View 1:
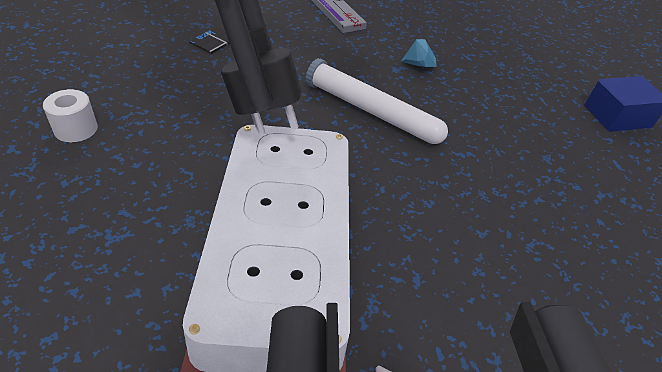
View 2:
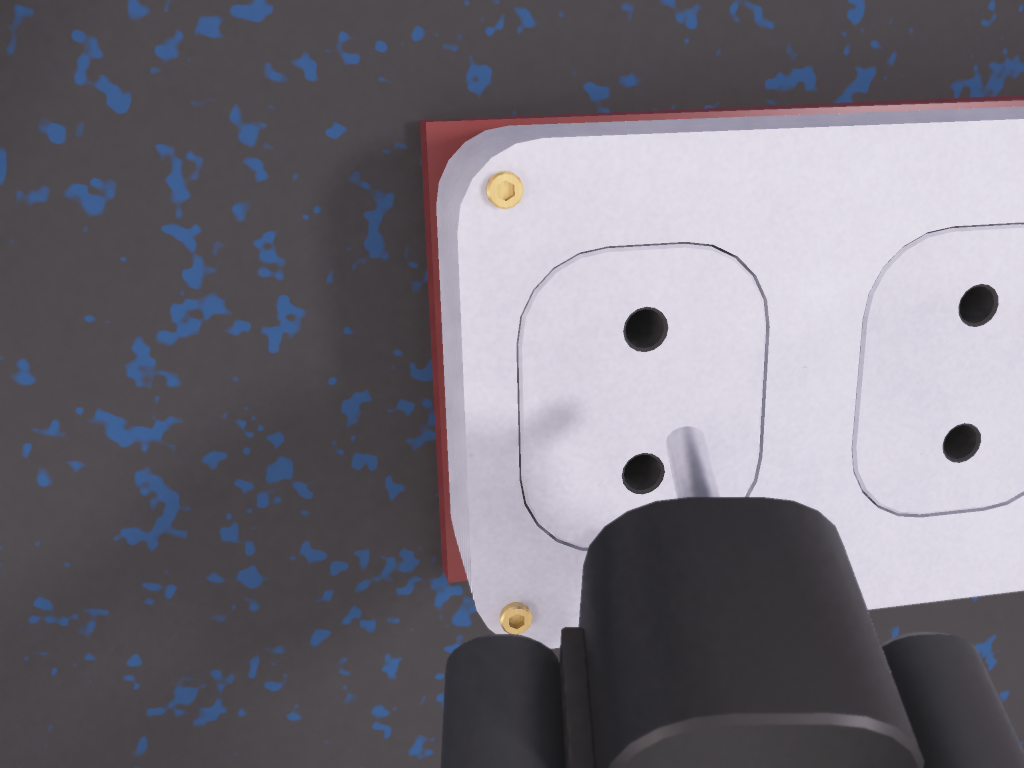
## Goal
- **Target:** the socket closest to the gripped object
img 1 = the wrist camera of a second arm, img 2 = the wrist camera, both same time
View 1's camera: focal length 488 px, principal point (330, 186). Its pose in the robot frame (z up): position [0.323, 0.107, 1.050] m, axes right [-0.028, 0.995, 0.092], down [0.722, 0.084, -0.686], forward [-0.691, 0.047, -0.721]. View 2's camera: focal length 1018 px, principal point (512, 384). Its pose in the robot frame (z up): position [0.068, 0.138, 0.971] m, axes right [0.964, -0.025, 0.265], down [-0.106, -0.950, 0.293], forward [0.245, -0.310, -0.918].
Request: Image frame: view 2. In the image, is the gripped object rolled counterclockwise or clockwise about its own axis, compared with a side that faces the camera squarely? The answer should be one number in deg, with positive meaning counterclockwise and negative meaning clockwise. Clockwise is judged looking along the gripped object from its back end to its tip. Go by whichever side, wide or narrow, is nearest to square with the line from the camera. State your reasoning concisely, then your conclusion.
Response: Across its tip, its midline runs from (657, 501) to (693, 501)
Square to the camera, that would run from (657, 504) to (693, 498)
So it's rolled about 14° clockwise
So: -14

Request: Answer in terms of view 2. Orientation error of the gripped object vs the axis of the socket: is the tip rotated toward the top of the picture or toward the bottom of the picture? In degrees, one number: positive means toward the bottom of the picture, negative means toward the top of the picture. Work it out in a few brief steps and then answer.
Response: Tip at (675, 501)
30 mm back along its center line: (721, 728)
If it were straight, that would be at (788, 641)
The difference has a component of 95.2 px toward the bottom of the picture
At about 9.6 px/mm, that's 95.2 / 9.6 = 9.9 mm
Its back end leans asin(9.9 / 30) = 19° that way, so its tip points toward the top of the picture
So: -19

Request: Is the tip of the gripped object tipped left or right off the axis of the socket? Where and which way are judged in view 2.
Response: Right

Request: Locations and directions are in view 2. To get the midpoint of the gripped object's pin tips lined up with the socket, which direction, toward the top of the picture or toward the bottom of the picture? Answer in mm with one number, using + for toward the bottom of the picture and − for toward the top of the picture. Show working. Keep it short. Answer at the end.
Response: Tip at (675, 501), socket at (644, 403)
Gap along the axis ≈ 12.3 mm
Pushed straight in, it lands at (643, 461)
Its miss has a component of 58.6 px toward the bottom of the picture
Scale that way ≈ 7.46 px/mm
Offset = 58.6 / 7.46 = 7.9 mm
So: -7.9

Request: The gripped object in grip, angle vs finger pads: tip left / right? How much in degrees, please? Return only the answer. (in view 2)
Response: 0°
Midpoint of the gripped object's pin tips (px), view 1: (278, 131)
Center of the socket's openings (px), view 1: (291, 150)
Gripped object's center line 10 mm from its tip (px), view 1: (273, 115)
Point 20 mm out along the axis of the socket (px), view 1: (293, 121)
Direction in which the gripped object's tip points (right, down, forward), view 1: [0.23, 0.83, 0.50]
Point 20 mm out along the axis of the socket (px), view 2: (701, 463)
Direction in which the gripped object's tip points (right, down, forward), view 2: [-0.01, -0.60, 0.80]
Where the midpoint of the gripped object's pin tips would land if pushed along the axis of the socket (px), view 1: (278, 149)

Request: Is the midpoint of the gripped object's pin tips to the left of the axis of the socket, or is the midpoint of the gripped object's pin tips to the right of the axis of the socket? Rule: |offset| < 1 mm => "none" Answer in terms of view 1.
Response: Left

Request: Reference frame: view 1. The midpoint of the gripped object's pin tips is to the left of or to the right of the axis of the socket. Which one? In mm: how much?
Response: 7.8 mm left
